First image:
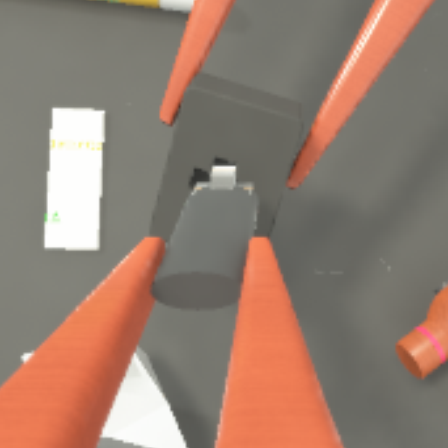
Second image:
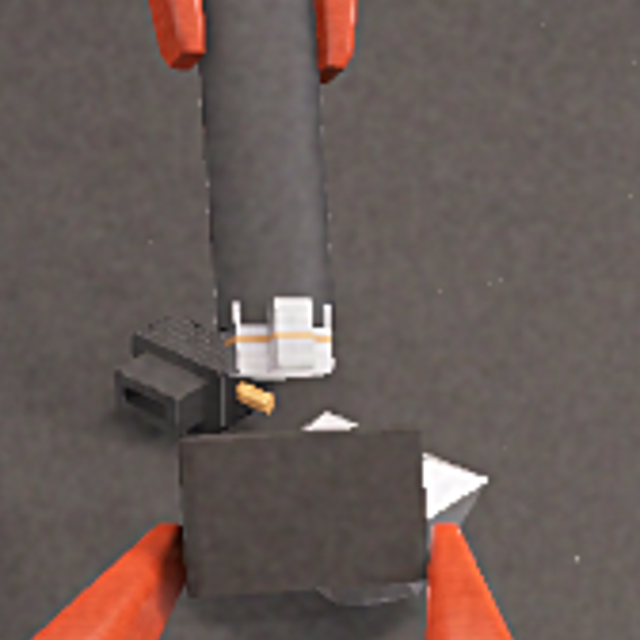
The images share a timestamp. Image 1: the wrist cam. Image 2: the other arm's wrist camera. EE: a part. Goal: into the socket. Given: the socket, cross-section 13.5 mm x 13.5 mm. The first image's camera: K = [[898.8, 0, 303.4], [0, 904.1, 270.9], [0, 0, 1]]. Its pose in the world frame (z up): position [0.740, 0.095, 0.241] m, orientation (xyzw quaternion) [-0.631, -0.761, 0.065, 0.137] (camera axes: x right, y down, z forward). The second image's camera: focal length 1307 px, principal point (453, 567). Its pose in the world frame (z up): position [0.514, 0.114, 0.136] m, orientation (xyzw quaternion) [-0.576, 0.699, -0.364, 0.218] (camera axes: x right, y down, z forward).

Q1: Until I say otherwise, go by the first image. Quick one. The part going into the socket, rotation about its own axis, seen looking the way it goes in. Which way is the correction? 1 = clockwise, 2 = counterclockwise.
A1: 1
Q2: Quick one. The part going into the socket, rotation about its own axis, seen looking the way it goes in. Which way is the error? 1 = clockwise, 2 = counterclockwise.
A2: 2
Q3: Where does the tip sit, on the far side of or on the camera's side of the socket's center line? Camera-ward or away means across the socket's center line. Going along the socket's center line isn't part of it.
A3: Camera's side
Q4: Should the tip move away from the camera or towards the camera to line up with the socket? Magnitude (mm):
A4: 1.9 mm away
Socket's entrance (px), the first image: (217, 186)
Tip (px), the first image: (225, 192)
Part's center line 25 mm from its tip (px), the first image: (215, 227)
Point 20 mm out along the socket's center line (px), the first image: (209, 211)
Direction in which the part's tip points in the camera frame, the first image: [0.00, -0.37, 0.93]
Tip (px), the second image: (280, 374)
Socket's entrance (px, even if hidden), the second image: (300, 439)
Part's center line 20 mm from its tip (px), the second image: (270, 224)
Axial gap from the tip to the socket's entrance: 8.7 mm
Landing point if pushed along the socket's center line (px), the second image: (284, 439)
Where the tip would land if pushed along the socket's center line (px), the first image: (228, 182)
